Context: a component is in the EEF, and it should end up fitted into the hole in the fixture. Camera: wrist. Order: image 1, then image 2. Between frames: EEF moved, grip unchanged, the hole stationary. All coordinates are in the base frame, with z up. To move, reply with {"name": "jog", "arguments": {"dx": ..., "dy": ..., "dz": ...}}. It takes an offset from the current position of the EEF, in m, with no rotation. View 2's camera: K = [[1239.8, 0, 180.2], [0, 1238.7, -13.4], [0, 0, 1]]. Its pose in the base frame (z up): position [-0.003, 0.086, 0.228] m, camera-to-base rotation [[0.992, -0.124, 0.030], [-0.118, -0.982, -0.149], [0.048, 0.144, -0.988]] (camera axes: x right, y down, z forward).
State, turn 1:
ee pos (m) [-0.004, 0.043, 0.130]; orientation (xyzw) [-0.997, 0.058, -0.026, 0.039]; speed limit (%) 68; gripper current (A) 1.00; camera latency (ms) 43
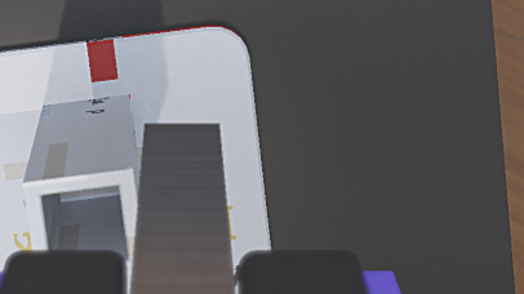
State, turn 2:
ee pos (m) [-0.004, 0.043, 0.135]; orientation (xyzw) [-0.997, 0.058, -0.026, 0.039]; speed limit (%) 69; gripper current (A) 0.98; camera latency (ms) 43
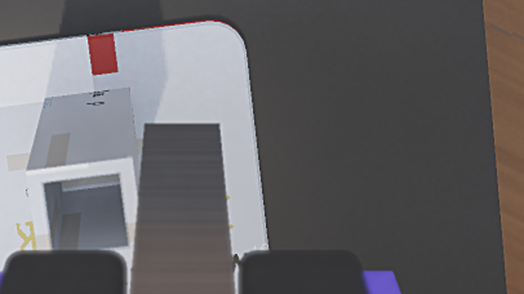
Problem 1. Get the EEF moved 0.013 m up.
{"name": "jog", "arguments": {"dx": 0.000, "dy": 0.000, "dz": 0.013}}
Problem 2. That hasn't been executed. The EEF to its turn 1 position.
{"name": "jog", "arguments": {"dx": 0.000, "dy": 0.000, "dz": -0.005}}
